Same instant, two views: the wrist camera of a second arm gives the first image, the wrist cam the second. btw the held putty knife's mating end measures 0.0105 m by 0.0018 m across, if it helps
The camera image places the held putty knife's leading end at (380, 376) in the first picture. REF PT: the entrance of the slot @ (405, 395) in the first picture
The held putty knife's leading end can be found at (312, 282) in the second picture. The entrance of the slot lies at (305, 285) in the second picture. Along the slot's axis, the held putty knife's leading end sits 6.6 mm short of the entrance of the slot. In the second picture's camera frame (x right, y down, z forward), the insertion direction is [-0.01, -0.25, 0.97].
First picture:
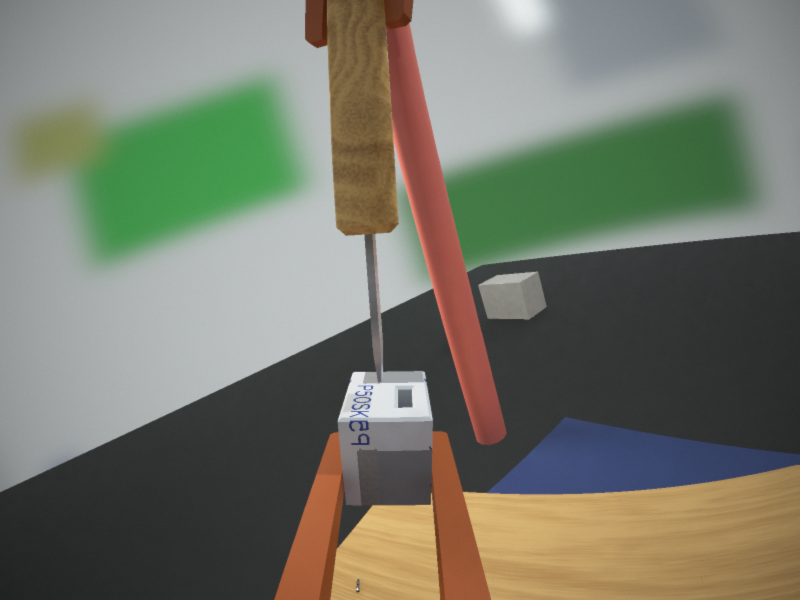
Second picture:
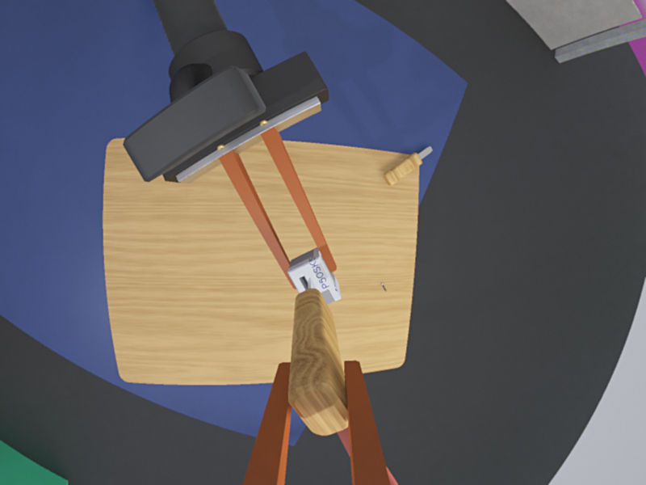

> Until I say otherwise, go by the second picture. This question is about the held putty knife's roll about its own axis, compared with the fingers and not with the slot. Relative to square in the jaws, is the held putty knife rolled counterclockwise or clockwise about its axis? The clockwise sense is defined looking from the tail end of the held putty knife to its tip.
counterclockwise
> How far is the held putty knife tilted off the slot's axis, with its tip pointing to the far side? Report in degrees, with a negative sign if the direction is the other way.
1
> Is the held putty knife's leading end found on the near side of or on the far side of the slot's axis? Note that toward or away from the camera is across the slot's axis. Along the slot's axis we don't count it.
near side
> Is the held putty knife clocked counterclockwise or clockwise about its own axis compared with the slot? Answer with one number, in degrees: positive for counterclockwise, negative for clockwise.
0
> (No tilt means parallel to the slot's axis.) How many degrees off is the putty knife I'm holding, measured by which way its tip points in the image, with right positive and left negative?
-2°
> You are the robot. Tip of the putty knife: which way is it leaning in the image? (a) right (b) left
b
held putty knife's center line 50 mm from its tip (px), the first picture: (366, 177)
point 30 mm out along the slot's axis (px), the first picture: (403, 284)
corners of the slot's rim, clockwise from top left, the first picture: (397, 386), (411, 386), (413, 406), (397, 406)
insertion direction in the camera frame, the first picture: [0.02, 0.98, 0.19]
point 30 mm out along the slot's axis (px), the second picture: (303, 305)
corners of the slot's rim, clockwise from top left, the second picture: (298, 278), (304, 276), (312, 292), (307, 294)
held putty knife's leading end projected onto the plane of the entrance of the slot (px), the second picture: (313, 279)
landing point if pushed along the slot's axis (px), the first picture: (381, 399)
